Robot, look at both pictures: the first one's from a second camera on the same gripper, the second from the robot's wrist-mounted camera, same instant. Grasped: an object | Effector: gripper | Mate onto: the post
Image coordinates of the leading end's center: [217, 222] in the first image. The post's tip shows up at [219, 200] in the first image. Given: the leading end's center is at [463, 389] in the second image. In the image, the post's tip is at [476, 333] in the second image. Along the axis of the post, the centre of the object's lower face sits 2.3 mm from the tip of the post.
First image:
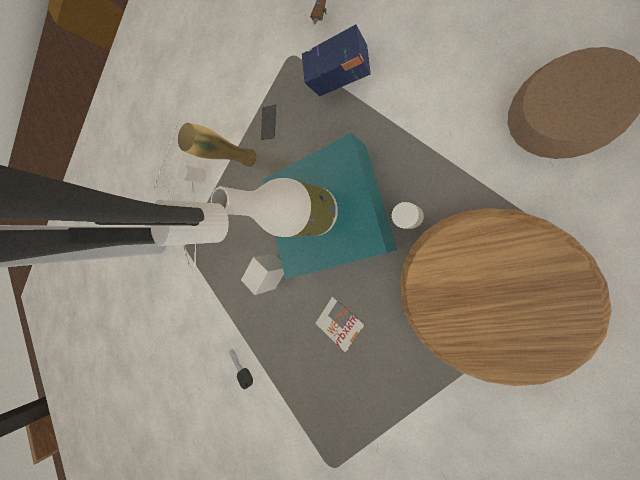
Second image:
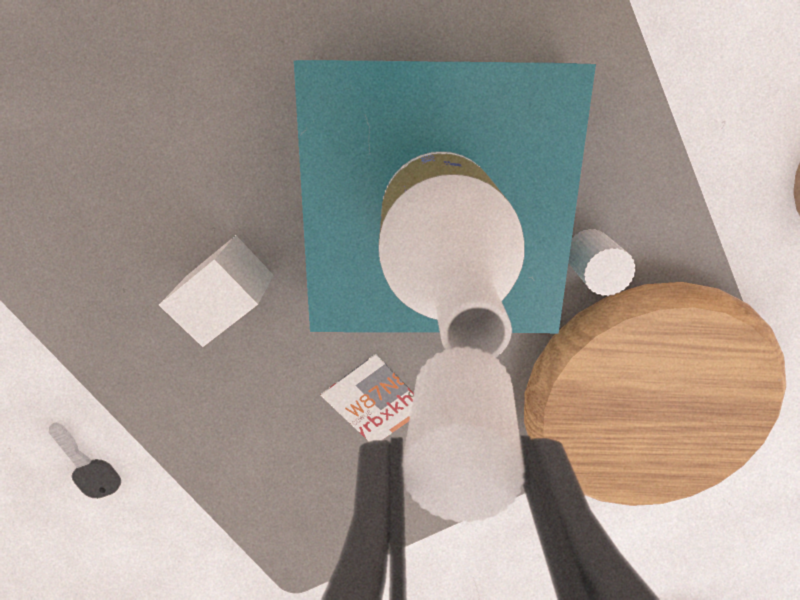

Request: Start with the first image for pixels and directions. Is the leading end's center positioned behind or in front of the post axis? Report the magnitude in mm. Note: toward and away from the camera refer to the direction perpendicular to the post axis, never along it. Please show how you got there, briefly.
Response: The first image: leading end at [217, 222], post at [219, 200]
The second image: leading end at [463, 389], post at [476, 333]
Let g be the gap along the axis, d the offset away from the first image's camera, and s the offset downward in the first image
s ≈ 12.3 mm
In the first image it looks -0.1 mm out along the axis: 0.79 g + 0.62 d - 0.03 s = -0.1
In the second image it looks 10.7 mm out along the axis: 0.47 g - 0.57 d + 0.68 s = 10.7
Solving: g = 2.2 mm, d = -2.3 mm
So: 2.3 mm in front
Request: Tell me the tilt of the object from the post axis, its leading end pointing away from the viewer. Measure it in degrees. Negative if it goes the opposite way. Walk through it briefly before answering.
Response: Leading end at [217, 222]
10 mm back along its center line: [198, 222]
If it were straight, that would be at [200, 222]
The difference has a component of 1.6 px away from the viewer
At about 1.28 px/mm, that's 1.6 / 1.28 = 1.2 mm
Its tail end leans asin(1.2 / 10) = 7° that way, so its leading end points toward the viewer
So: -7
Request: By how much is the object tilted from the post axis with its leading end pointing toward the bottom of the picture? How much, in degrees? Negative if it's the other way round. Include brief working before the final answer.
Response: Leading end at [217, 222]
10 mm back along its center line: [198, 222]
If it were straight, that would be at [200, 222]
The difference has a component of 0.5 px toward the bottom of the picture
At about 2.01 px/mm, that's 0.5 / 2.01 = 0.2 mm
Its tail end leans asin(0.2 / 10) = 1° that way, so its leading end points toward the top of the picture
So: -1
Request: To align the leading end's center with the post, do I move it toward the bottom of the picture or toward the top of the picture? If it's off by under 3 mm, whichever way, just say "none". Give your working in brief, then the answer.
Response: Leading end at [217, 222], post at [219, 200]
Gap along the axis ≈ 2.3 mm
Pushed straight on, it lands at [221, 223]
Its miss has a component of 22.7 px toward the bottom of the picture
Scale that way ≈ 1.85 px/mm
Offset = 22.7 / 1.85 = 12.3 mm
So: up
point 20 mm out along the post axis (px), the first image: [183, 195]
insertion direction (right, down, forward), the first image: [0.48, 0.00, 0.88]
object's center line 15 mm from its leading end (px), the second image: [462, 431]
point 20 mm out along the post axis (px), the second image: [491, 385]
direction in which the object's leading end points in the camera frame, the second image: [0.11, -0.37, 0.92]
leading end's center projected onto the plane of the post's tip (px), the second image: [462, 384]
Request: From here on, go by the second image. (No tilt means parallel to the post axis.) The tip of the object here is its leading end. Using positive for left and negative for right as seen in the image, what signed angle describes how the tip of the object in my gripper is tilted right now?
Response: -7°
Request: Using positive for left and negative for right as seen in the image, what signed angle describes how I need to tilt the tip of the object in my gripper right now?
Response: 7°
